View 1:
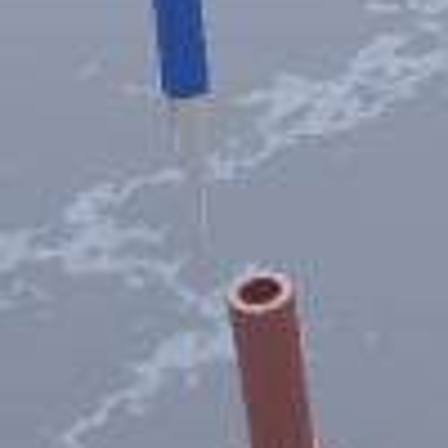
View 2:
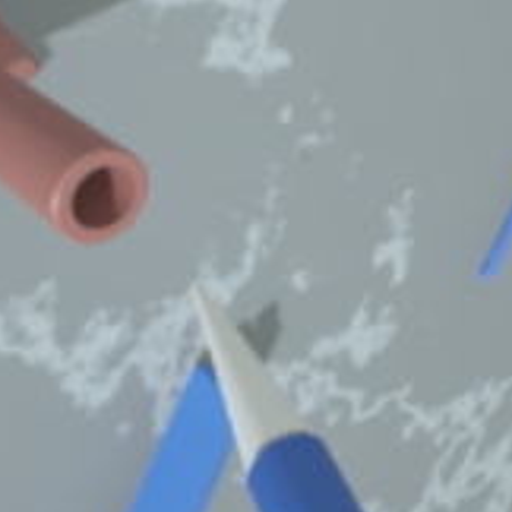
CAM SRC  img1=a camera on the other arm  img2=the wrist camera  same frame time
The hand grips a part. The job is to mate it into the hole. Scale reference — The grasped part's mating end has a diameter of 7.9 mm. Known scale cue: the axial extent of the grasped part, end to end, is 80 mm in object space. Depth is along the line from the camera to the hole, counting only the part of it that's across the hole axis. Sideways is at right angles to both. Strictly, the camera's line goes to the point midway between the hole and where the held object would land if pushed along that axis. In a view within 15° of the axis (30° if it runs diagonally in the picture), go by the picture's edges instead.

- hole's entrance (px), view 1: (259,291)
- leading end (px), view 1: (202,243)
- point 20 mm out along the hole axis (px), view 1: (248,209)
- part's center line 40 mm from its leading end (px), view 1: (181,40)
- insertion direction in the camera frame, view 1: [0.03, 0.87, 0.48]
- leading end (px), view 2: (199,290)
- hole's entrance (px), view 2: (103,197)
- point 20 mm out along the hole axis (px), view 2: (192,262)
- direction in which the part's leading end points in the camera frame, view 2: [-0.47, -0.45, 0.76]
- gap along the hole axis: 14 mm
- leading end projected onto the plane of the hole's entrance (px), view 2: (138,243)
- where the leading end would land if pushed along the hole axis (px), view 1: (212,302)

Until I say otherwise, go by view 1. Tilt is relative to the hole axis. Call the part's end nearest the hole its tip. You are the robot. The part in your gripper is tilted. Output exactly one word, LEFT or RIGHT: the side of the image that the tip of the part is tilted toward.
LEFT

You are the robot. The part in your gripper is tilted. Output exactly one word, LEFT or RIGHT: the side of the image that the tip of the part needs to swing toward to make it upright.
RIGHT

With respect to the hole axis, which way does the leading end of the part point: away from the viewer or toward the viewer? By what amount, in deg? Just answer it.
toward, 18°

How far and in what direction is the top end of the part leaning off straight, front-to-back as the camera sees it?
18° away from the camera

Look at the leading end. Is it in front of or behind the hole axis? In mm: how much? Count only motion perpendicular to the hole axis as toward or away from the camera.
in front, 1 mm
